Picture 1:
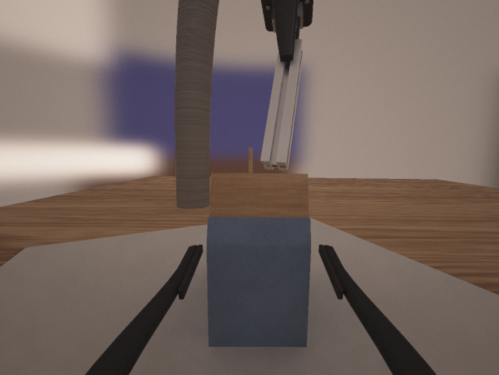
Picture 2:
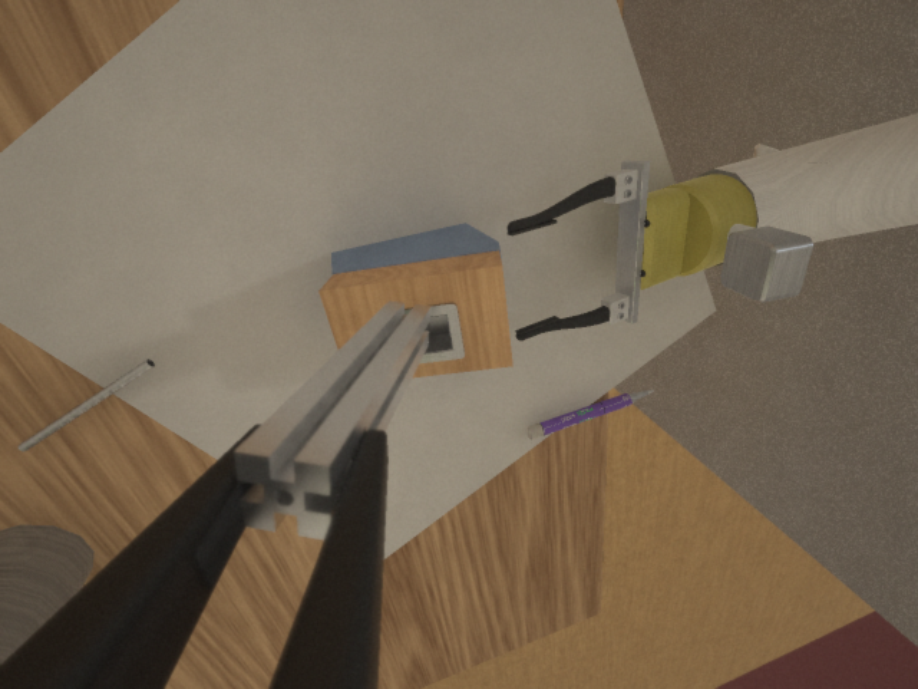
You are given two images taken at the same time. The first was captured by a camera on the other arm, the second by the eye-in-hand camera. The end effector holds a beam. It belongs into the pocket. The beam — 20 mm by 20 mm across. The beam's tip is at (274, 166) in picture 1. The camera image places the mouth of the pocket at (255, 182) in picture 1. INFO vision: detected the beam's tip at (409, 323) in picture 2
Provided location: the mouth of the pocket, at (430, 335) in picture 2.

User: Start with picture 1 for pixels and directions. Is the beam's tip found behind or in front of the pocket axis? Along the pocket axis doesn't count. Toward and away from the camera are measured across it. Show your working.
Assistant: Picture 1: tip at (274, 166), pocket at (255, 182)
Picture 2: tip at (409, 323), pocket at (430, 335)
Let g be the gap along the axis, d the offset away from picture 1's camera, and s the offset to the right in picture 1
s ≈ 15.1 mm
In picture 1 it looks 13.7 mm out along the axis: 0.98 g - 0.18 d + 0.01 s = 13.7
In picture 2 it looks -11.0 mm across the axis (right is positive): -0.95 d - 0.31 s = -11.0
Solving: g = 15.0 mm, d = 6.7 mm
Answer: Behind
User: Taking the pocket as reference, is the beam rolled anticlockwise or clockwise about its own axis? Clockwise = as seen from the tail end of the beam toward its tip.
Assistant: Clockwise
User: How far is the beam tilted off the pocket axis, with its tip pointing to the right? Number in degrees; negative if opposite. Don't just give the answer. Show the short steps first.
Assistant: Tip at (274, 166)
50 mm back along its center line: (282, 112)
If it were straight, that would be at (274, 109)
The difference has a component of 8.3 px to the right
At about 1.15 px/mm, that's 8.3 / 1.15 = 7.2 mm
Its tail end leans asin(7.2 / 50) = 8° that way, so its tip points to the left
Answer: -8
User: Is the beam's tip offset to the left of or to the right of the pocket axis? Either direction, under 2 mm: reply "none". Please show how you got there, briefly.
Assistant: Tip at (274, 166), pocket at (255, 182)
Gap along the axis ≈ 15.0 mm
Pushed straight in, it lands at (274, 184)
Its miss has a component of 18.9 px to the right
Scale that way ≈ 1.25 px/mm
Offset = 18.9 / 1.25 = 15.1 mm
Answer: Right
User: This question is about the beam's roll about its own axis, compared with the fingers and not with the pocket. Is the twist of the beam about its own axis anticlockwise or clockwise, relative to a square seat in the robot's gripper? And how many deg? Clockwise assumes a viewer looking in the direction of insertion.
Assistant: 3 degrees clockwise
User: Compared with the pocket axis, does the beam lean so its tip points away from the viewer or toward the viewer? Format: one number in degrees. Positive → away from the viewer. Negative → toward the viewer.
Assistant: -4
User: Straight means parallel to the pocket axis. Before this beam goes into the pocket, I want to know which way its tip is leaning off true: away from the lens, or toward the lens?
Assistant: Toward the lens
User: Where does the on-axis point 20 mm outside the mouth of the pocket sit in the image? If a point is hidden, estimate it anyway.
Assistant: (256, 157)
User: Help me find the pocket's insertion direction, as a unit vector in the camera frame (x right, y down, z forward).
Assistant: [-0.01, 0.98, -0.18]
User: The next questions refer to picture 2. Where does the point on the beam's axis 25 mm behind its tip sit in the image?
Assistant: (395, 341)
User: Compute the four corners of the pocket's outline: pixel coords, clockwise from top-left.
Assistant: (407, 320), (446, 315), (452, 349), (415, 354)
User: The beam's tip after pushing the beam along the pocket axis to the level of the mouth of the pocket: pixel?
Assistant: (413, 310)
